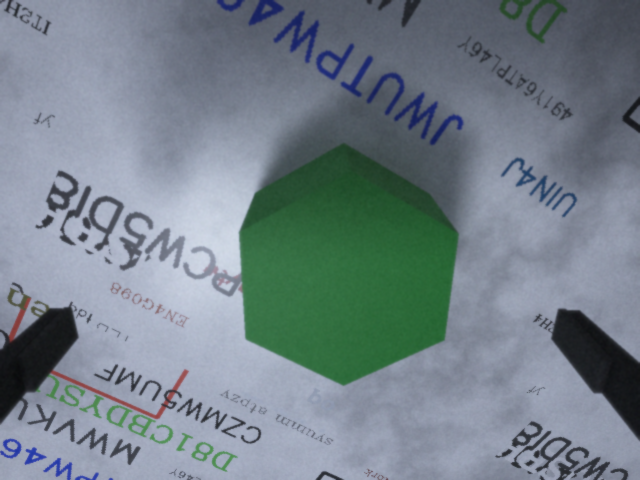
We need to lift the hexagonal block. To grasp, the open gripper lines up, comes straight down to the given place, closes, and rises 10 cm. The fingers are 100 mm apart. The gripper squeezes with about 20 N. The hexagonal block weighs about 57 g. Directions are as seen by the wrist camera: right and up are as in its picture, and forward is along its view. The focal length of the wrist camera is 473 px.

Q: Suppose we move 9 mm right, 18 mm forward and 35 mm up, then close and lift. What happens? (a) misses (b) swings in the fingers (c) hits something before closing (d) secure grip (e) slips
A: e
